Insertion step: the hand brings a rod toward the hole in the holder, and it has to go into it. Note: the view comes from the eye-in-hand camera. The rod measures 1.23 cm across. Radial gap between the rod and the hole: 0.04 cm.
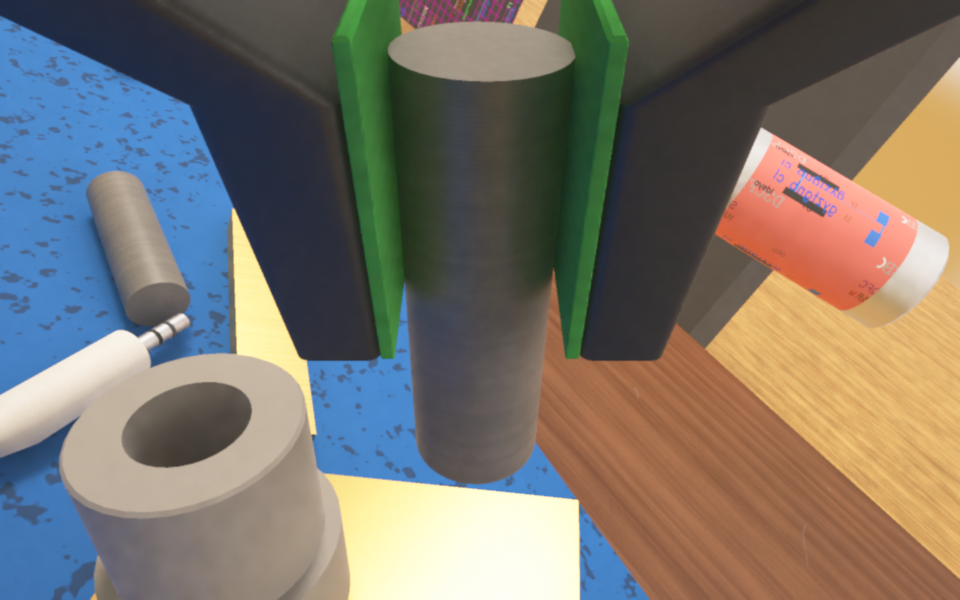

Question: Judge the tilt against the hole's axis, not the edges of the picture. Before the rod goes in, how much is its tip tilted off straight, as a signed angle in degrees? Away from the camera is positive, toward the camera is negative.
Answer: +5°

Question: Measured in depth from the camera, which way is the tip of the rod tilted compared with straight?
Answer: Away from the camera

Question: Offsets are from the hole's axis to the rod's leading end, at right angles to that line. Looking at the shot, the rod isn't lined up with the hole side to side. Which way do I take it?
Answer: Left

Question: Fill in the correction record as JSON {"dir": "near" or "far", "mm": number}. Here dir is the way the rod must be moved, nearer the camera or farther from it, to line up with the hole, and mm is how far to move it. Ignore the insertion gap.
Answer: {"dir": "far", "mm": 12.1}

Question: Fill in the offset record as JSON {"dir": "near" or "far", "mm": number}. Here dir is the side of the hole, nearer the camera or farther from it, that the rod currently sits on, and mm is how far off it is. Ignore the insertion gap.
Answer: {"dir": "near", "mm": 12.1}

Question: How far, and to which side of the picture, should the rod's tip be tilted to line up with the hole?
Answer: 2° to the left

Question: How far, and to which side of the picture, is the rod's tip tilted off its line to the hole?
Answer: 2° to the right
